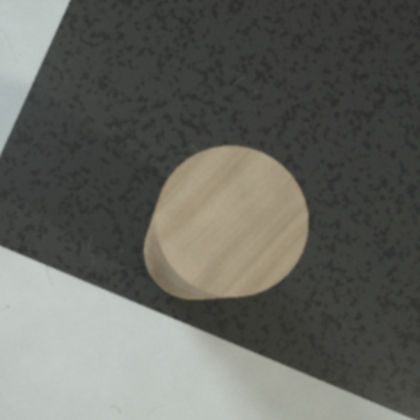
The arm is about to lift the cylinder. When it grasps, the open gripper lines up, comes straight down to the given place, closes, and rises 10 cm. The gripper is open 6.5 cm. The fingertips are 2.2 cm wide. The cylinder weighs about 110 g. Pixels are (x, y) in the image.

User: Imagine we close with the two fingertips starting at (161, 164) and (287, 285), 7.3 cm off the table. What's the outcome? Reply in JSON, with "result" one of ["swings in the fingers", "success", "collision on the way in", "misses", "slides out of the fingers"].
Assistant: {"result": "success"}
